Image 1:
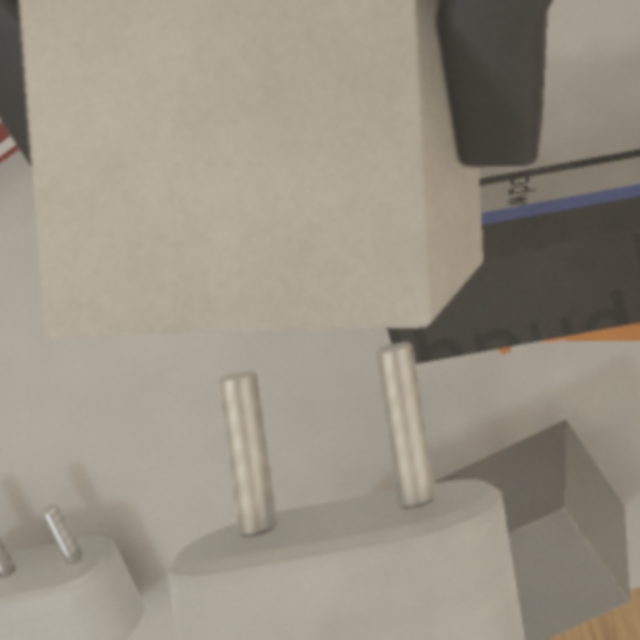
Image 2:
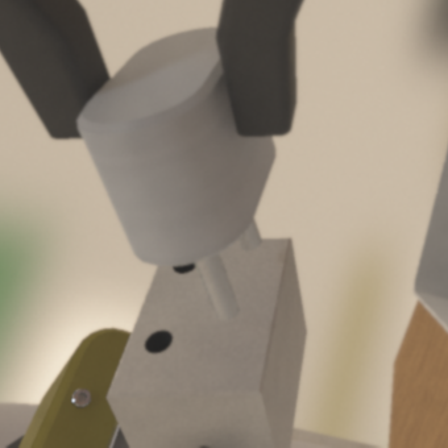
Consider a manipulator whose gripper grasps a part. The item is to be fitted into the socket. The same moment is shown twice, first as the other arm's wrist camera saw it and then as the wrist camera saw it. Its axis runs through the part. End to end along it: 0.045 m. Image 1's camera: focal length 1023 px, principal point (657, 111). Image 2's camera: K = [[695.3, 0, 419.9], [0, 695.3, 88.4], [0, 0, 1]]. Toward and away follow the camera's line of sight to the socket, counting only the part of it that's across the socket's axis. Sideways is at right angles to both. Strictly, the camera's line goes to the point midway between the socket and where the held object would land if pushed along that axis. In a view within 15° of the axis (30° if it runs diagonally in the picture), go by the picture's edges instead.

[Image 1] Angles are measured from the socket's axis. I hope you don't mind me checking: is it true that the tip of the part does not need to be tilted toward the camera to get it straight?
No
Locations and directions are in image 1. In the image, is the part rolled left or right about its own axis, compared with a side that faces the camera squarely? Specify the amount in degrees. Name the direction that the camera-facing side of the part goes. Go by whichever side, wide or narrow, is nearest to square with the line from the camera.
Left, 21 deg
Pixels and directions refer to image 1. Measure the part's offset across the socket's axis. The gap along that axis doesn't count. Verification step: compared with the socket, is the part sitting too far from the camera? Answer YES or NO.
YES
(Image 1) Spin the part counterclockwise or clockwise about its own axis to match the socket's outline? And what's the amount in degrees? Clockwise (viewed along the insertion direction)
0 deg
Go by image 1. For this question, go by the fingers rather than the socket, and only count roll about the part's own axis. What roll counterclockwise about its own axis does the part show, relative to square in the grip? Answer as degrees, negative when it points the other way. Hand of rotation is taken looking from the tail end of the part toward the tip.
-1
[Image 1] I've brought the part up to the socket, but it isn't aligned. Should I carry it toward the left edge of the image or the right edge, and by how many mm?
The left edge, 3.5 mm
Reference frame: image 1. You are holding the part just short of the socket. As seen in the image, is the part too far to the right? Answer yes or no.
Yes
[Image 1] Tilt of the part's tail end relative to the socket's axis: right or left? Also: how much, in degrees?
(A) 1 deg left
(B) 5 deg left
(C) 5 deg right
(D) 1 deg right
C
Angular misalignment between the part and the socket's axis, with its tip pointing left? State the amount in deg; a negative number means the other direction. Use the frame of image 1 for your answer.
5
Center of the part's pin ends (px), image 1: (314, 359)
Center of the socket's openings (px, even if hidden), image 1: (278, 316)
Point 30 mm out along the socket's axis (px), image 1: (295, 598)
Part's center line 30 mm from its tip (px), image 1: (352, 618)
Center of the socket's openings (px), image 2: (172, 300)
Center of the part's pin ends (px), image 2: (241, 277)
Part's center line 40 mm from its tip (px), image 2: (173, 93)
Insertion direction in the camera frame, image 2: [0.01, 0.82, 0.57]
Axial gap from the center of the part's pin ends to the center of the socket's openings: 9.4 mm
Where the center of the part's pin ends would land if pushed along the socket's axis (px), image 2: (248, 309)
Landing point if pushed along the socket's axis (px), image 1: (310, 281)
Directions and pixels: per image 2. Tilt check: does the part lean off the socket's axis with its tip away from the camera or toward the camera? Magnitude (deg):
Toward, 12 deg
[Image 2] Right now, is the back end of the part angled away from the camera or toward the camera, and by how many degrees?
Away from the camera, 12 degrees
